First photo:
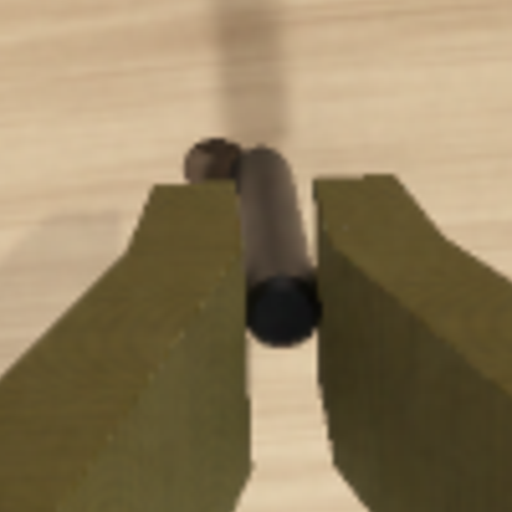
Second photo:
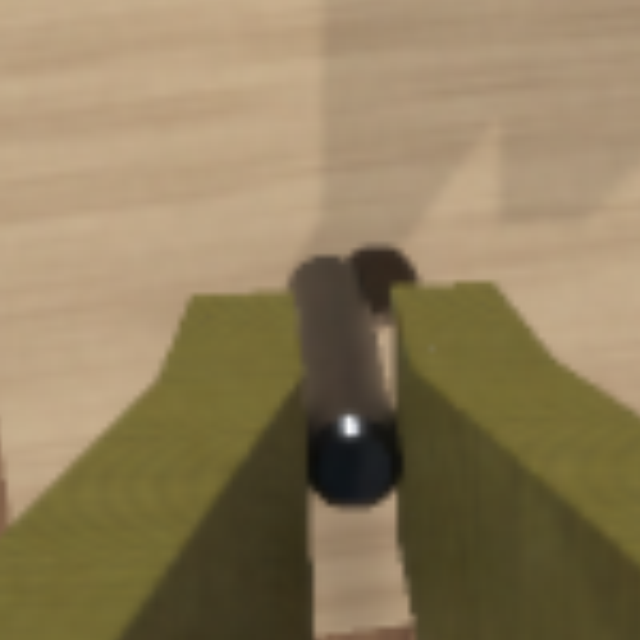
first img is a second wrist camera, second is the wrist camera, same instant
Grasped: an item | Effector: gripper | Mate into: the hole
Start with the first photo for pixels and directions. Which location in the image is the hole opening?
x=216, y=168
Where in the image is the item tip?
x=260, y=175
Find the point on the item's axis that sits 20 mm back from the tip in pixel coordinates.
x=270, y=240
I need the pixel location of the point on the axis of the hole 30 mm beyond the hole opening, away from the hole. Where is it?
x=213, y=330
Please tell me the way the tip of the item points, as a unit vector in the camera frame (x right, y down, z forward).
[-0.01, -0.42, 0.91]
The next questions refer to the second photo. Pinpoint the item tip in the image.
x=325, y=291
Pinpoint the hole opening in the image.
x=377, y=287
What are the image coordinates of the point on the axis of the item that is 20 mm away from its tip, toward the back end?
x=339, y=374
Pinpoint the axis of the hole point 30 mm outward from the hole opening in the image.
x=423, y=332
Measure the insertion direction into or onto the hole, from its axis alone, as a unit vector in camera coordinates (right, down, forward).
[-0.04, -0.24, 0.97]
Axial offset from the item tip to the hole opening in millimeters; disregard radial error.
1.8 mm
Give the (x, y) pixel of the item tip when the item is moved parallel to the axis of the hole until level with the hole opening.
x=323, y=289
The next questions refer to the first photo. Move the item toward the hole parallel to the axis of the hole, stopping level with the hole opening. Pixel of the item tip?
x=259, y=167
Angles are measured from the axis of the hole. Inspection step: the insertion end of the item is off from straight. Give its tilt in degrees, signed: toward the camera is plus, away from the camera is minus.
-11°
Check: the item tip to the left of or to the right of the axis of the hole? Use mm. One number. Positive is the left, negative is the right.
-4.3
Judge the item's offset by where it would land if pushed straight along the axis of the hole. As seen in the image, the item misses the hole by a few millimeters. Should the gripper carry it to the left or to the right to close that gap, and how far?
To the left, 4.3 mm
